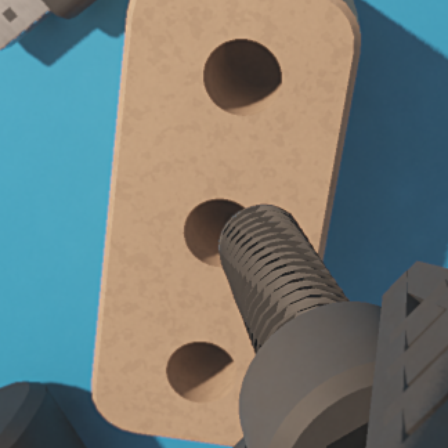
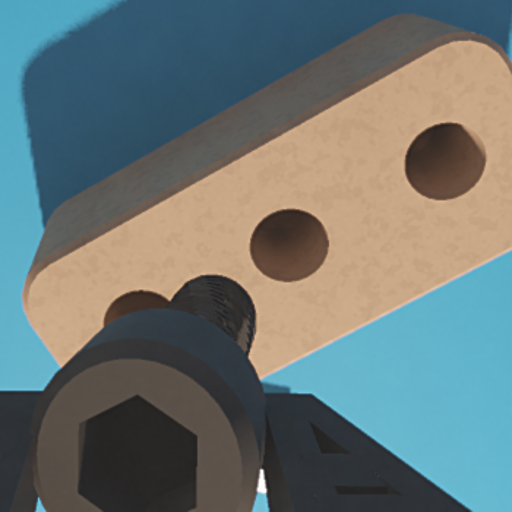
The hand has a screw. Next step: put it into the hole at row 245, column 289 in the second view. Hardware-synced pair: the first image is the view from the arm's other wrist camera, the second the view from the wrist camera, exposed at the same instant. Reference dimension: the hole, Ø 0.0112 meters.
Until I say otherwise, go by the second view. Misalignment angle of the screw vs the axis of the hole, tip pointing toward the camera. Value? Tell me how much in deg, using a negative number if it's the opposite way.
-17
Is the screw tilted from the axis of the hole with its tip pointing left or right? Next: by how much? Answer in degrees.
Right, 8°
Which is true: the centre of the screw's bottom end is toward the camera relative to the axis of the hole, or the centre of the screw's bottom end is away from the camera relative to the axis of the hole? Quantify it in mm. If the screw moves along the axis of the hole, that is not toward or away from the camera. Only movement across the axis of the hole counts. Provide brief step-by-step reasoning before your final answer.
The second view: tip at (214,316), hole at (289,245)
The first view: tip at (259,241), hole at (220,233)
Let g be the gap along the axis, d the offset away from the second view's camera, and s the offset to the right in the second view
s ≈ -11.4 mm
In the second view it looks 4.2 mm out along the axis: 0.44 g + 0.89 d + 0.11 s = 4.2
In the first view it looks 4.5 mm across the axis (right is positive): -1.0 d - 0.05 s = 4.5
Solving: g = 20.3 mm, d = -3.9 mm
Answer: Toward, 3.9 mm
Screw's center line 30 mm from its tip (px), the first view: (342,405)
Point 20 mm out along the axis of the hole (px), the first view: (193,305)
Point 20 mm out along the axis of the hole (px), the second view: (319,318)
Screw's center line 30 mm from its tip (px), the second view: (159,422)
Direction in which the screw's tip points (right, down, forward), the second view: [0.21, 0.01, 0.98]
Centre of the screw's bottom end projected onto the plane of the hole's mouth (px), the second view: (203,241)
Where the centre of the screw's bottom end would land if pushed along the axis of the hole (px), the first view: (275,178)
